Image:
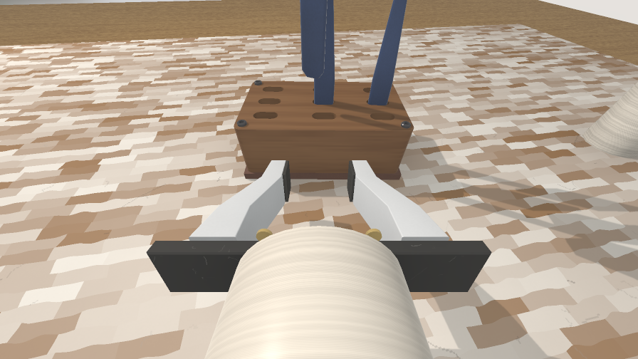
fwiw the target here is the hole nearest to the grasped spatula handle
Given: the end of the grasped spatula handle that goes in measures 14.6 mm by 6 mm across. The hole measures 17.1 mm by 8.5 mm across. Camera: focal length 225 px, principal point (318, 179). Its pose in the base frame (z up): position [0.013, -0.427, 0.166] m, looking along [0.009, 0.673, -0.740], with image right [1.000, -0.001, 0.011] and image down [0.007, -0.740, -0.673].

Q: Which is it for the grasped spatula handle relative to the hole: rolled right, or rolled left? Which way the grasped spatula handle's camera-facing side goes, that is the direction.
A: left
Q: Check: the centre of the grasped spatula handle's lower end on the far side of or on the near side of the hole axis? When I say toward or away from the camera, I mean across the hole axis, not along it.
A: far side
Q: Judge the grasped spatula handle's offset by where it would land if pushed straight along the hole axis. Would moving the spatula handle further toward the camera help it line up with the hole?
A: Yes
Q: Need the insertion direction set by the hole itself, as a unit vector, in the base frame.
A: [0.00, 0.00, -1.00]
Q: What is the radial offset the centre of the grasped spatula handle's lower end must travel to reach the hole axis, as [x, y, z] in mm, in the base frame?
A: [7.9, -8.7, 0.0]
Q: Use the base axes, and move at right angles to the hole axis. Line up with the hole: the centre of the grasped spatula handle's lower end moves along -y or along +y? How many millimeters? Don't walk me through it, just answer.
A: -y, 9 mm
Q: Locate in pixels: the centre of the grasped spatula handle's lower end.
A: (312, 76)
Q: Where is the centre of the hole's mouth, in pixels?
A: (324, 115)
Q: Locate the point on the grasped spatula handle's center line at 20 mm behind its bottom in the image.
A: (313, 42)
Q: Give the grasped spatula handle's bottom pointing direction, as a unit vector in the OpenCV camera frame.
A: [-0.03, 0.64, 0.77]
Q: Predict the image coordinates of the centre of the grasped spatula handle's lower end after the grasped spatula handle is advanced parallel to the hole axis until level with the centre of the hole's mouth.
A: (313, 109)
